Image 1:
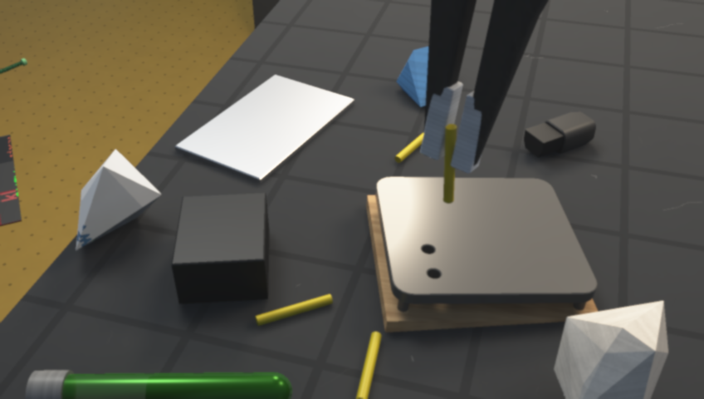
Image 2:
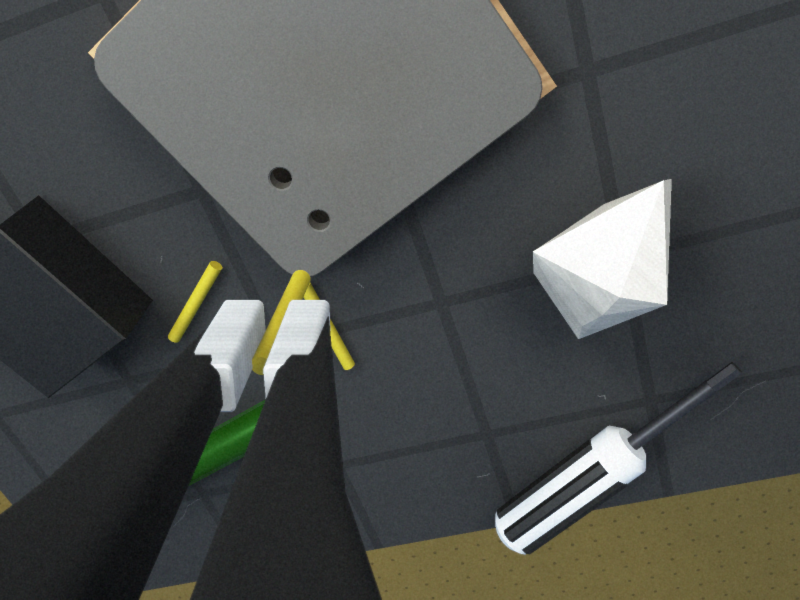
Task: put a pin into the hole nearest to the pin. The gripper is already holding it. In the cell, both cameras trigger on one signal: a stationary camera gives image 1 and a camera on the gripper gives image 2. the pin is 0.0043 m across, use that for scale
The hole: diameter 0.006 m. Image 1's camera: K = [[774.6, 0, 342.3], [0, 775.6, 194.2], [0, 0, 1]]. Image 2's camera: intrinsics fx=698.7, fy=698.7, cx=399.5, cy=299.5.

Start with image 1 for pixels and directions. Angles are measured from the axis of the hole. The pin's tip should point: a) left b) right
a
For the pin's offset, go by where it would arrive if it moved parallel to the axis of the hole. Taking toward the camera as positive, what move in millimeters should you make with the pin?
1.1 mm
